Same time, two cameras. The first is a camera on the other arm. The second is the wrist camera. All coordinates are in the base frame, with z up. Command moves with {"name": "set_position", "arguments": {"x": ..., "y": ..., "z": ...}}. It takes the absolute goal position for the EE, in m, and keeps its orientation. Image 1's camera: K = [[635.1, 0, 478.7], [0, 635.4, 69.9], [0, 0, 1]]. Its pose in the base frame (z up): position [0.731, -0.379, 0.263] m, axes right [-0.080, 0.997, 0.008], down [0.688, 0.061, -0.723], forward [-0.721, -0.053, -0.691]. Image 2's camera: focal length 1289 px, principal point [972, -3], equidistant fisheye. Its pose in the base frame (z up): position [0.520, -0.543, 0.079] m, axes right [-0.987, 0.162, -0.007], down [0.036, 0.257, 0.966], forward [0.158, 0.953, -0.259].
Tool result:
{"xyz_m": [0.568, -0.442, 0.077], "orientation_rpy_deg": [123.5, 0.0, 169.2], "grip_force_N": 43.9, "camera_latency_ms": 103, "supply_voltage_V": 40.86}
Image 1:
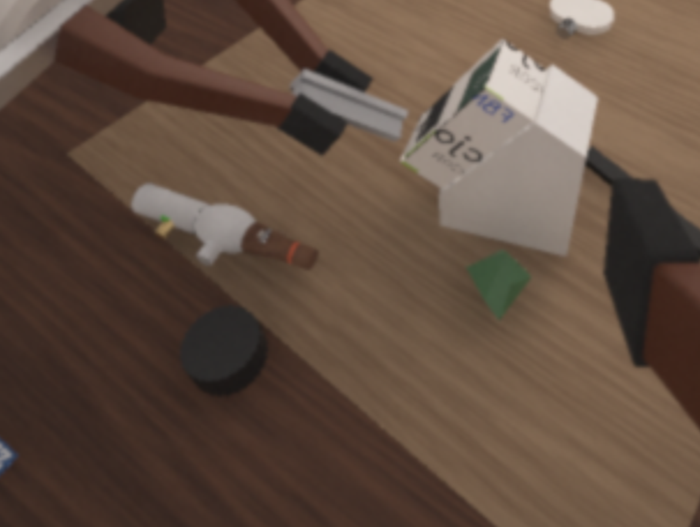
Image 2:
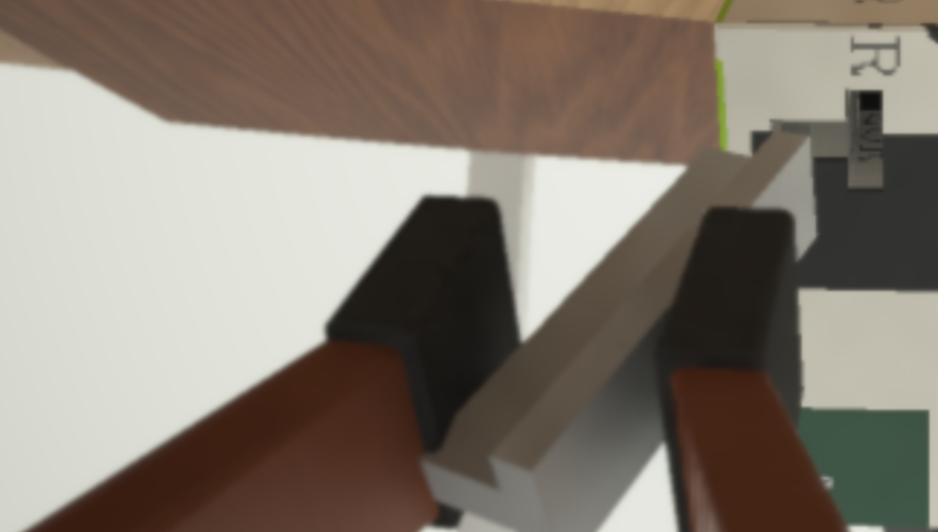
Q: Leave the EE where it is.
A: {"name": "set_position", "arguments": {"x": 0.568, "y": -0.442, "z": 0.077}}
